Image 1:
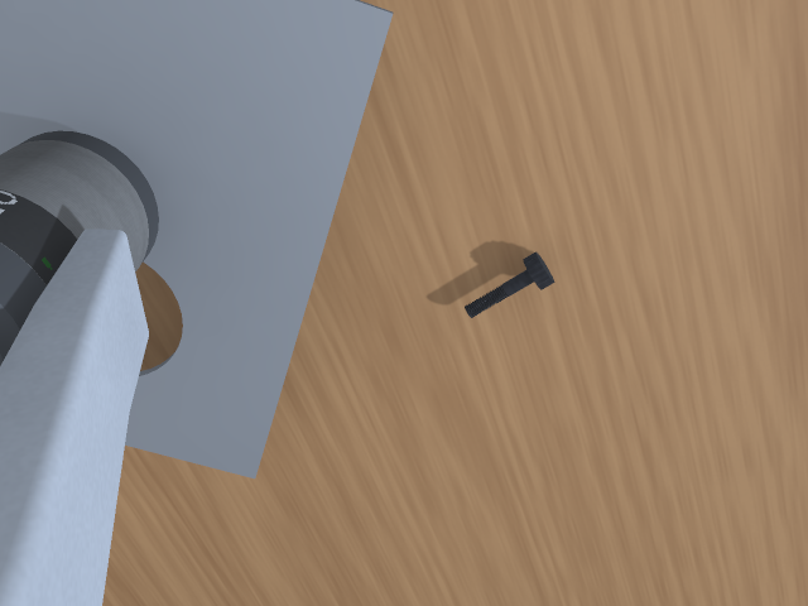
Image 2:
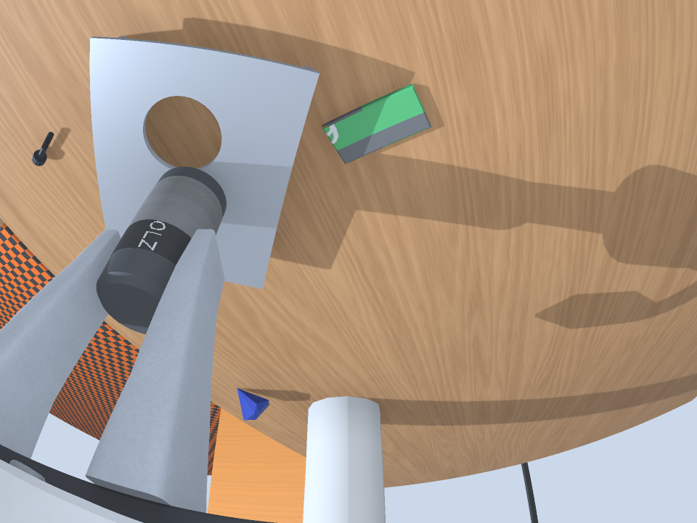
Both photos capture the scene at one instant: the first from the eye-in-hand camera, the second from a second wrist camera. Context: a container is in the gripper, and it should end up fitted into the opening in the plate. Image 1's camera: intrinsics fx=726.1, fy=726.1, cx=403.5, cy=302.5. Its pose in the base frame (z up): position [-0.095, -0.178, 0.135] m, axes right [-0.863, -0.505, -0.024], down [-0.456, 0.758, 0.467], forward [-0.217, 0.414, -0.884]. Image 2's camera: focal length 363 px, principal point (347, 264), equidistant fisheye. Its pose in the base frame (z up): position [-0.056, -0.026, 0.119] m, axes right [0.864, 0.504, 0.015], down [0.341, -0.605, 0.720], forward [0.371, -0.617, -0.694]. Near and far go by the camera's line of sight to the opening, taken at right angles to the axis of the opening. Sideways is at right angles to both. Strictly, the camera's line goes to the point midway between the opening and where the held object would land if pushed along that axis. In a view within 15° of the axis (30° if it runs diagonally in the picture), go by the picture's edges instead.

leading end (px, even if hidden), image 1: (83, 205)
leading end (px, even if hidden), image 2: (192, 195)
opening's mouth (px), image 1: (107, 315)
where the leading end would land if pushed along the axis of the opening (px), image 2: (194, 192)
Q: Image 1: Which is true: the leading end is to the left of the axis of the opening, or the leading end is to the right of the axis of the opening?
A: left
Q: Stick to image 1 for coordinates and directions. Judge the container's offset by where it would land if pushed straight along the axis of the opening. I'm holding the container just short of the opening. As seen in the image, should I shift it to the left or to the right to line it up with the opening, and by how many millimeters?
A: To the right, 15.8 mm
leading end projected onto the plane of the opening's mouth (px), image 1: (88, 201)
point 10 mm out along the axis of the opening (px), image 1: (85, 342)
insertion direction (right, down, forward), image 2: [-0.01, -0.72, 0.69]
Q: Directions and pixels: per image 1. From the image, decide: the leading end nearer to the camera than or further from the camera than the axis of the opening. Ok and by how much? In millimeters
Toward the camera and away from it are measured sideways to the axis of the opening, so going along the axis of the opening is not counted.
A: nearer, 16.2 mm
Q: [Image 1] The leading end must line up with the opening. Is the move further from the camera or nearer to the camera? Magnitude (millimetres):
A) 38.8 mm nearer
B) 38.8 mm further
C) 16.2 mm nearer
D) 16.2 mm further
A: D
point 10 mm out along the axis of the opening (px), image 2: (169, 150)
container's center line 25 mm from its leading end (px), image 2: (167, 243)
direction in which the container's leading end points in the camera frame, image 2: [0.01, -0.72, 0.69]
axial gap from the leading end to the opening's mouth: 1.9 mm
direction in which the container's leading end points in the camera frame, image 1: [0.00, -0.47, 0.88]
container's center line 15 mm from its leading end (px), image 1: (45, 239)
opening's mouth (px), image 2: (181, 135)
